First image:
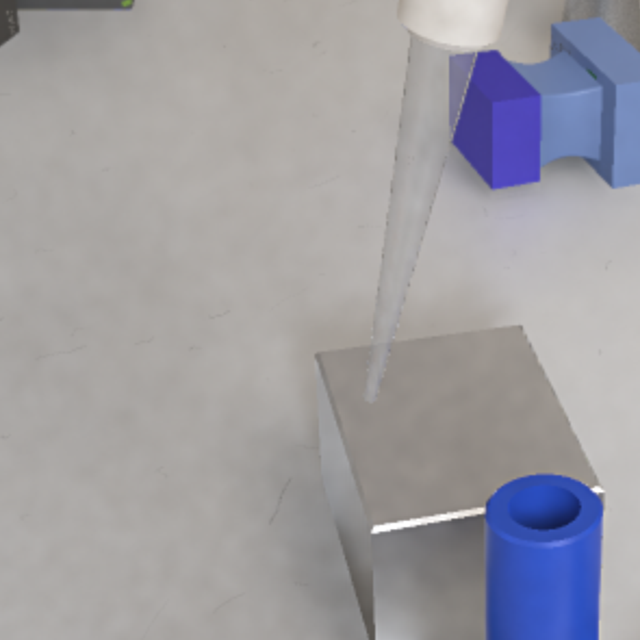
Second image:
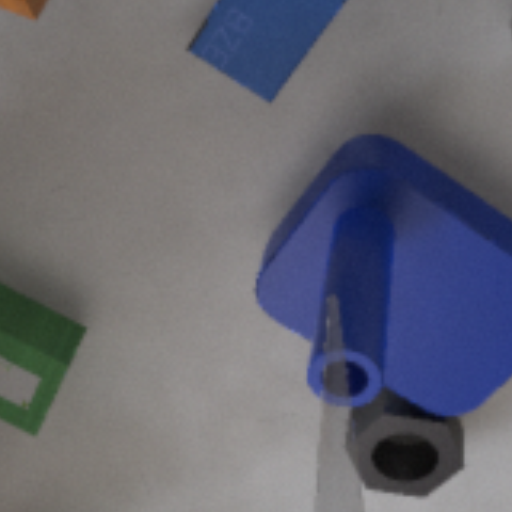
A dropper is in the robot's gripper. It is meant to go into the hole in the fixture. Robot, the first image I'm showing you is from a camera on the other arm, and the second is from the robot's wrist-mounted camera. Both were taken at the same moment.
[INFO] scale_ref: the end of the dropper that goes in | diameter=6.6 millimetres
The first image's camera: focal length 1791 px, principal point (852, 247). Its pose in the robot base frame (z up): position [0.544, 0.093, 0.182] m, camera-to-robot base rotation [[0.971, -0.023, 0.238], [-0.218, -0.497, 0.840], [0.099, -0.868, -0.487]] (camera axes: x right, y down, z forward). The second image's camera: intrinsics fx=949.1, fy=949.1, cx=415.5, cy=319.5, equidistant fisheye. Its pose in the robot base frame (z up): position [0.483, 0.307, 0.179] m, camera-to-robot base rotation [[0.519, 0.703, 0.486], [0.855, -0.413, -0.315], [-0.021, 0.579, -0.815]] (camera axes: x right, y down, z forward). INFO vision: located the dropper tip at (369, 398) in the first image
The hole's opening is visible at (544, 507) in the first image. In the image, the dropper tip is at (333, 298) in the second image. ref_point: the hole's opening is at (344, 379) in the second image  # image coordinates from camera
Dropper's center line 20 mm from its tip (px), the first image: (403, 238)
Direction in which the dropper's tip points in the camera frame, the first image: [-0.29, 0.85, 0.43]
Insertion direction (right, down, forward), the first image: [-0.10, 0.87, 0.49]
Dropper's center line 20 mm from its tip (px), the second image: (336, 408)
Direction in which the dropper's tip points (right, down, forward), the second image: [-0.08, -0.71, 0.70]
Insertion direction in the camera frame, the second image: [0.02, -0.58, 0.81]
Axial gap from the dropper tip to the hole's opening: 8 mm
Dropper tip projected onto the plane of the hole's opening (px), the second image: (338, 269)
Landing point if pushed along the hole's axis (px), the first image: (371, 456)

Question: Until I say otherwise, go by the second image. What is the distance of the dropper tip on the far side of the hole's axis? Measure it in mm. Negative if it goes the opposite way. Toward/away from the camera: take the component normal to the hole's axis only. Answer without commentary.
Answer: -20

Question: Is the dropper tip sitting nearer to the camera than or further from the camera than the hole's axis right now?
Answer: Nearer

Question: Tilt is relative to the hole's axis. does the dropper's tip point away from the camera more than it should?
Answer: no

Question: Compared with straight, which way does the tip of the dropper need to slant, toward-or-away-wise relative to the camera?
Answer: Away from the camera

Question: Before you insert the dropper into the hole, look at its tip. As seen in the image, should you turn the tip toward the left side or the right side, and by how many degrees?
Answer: The right side, 7 degrees

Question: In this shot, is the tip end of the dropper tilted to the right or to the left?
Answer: It's tilted to the left.

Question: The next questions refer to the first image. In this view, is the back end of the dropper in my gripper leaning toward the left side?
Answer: No

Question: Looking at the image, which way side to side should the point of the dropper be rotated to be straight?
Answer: Right
